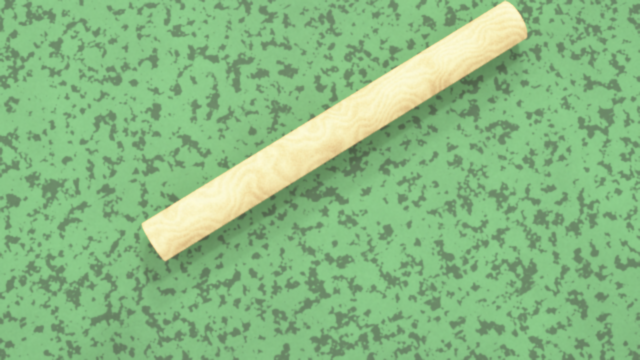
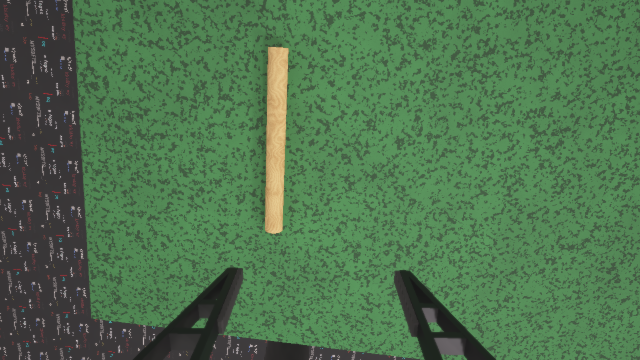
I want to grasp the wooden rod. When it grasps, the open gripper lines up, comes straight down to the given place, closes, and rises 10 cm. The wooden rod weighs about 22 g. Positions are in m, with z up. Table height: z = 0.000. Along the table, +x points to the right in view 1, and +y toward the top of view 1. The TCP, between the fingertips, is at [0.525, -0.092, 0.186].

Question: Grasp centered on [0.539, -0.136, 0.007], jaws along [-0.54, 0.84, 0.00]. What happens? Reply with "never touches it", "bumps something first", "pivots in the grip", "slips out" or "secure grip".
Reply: secure grip
